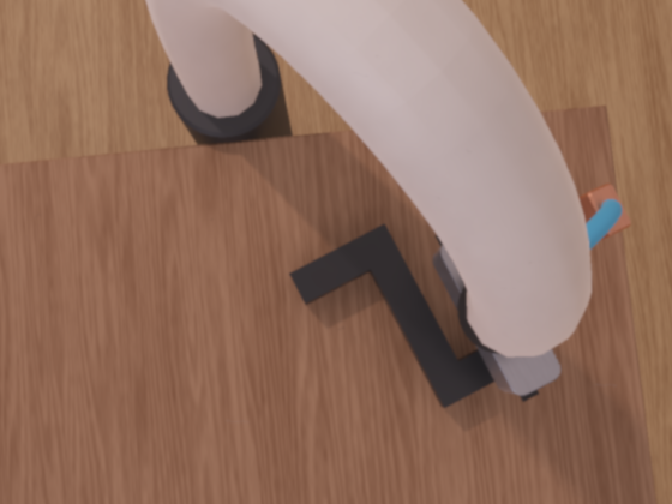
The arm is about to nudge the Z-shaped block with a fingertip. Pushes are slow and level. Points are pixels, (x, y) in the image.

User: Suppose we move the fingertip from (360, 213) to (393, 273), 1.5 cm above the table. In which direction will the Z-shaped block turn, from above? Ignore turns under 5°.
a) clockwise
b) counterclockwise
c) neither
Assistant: c
